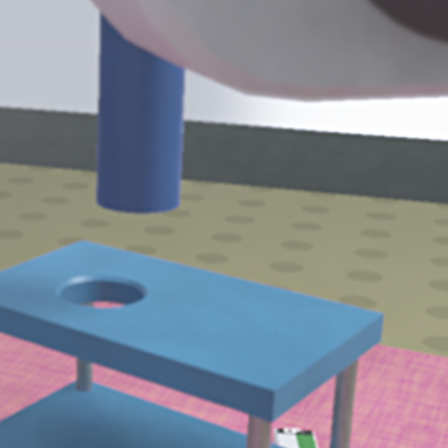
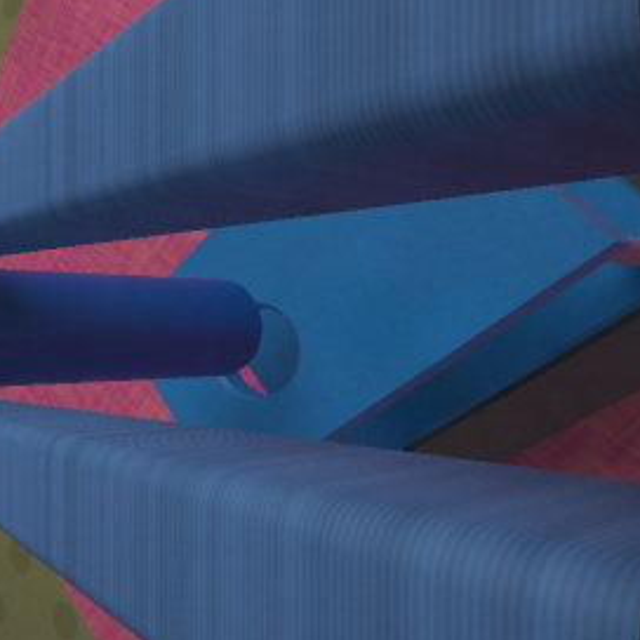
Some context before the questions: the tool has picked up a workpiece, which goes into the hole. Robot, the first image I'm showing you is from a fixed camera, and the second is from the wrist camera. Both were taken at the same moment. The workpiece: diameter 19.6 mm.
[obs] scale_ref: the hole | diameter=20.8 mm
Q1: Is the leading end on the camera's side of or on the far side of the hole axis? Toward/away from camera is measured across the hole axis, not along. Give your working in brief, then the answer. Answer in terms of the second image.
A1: The second image: leading end at (217, 327), hole at (253, 351)
The first image: leading end at (137, 202), hole at (101, 290)
Let g be the gap along the axis, d the offset away from the second image's camera, and s the offset downward in the second image
s ≈ -5.3 mm
In the second image it looks 6.2 mm out along the axis: 0.58 g + 0.81 d + 0.02 s = 6.2
In the first image it looks 20.8 mm out along the axis: 0.94 g + 0.33 d - 0.1 s = 20.8
Solving: g = 25.2 mm, d = -10.2 mm
Answer: camera's side
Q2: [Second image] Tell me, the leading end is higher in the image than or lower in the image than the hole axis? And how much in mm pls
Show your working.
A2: Leading end at (217, 327), hole at (253, 351)
Gap along the axis ≈ 25.2 mm
Pushed straight in, it lands at (295, 327)
Its miss has a component of 23.4 px up in the image
Scale that way ≈ 4.46 px/mm
Offset = 23.4 / 4.46 = 5.2 mm
Answer: 5.2 mm higher
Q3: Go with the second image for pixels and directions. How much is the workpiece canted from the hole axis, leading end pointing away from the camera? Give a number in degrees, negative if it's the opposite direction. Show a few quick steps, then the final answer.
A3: Leading end at (217, 327)
50 mm back along its center line: (18, 327)
If it were straight, that would be at (18, 327)
The difference has a component of 0.0 px away from the camera
At about 3.67 px/mm, that's 0.0 / 3.67 = 0.0 mm
Its back end leans asin(0.0 / 50) = 0° that way
Answer: 0
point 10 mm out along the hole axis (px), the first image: (102, 252)
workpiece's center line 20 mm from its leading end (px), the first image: (140, 117)
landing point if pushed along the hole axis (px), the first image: (134, 303)
